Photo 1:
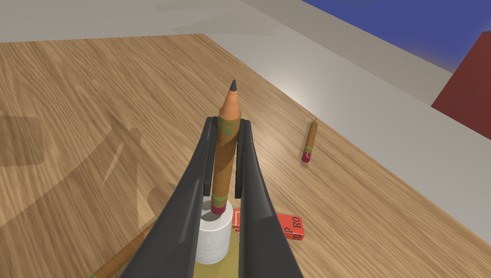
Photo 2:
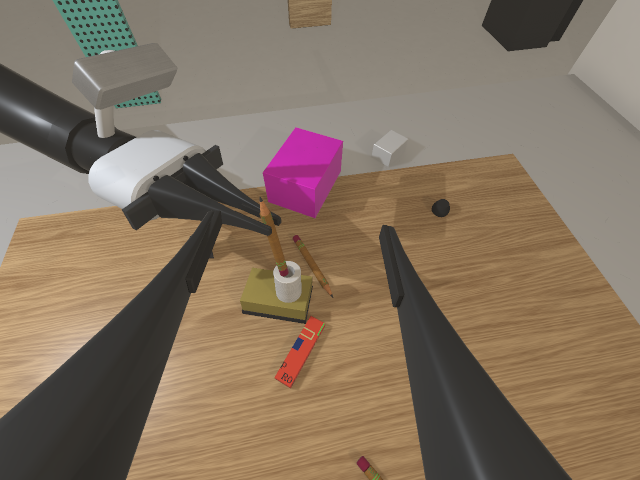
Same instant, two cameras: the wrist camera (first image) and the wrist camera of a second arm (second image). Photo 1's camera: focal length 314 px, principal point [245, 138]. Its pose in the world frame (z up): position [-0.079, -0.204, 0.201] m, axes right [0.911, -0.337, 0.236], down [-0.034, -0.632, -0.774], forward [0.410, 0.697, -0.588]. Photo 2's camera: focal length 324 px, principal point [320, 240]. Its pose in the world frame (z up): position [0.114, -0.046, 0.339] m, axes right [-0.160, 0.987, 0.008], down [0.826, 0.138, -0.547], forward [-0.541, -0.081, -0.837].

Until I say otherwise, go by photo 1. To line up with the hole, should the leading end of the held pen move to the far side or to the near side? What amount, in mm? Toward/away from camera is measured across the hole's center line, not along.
0 mm
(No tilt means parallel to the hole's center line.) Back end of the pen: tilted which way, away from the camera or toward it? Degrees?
Toward the camera, 9°
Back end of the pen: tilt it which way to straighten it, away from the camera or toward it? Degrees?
Away from the camera, 9°
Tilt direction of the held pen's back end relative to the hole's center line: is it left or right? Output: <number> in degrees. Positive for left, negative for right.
-1
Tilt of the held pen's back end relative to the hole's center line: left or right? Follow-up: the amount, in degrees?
right, 1°
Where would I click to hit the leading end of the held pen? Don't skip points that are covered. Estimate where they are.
[218, 208]
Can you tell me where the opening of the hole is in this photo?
[209, 210]
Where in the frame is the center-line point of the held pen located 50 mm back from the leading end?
[224, 155]
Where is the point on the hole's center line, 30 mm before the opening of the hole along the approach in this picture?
[211, 174]
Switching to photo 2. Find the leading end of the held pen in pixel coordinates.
[284, 273]
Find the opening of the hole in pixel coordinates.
[287, 271]
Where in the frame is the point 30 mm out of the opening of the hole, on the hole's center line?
[285, 251]
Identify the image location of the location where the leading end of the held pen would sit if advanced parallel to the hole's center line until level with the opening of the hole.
[284, 274]
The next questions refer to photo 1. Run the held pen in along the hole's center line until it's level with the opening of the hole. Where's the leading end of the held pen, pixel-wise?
[217, 211]
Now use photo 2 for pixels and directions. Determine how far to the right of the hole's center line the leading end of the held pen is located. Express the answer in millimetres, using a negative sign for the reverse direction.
-3
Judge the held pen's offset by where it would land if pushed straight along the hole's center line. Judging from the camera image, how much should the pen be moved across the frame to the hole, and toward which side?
3 mm toward the right
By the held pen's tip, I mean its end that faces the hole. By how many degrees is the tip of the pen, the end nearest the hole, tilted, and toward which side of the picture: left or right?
8° to the right
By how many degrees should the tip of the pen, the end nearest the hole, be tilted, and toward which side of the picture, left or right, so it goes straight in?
8° to the left
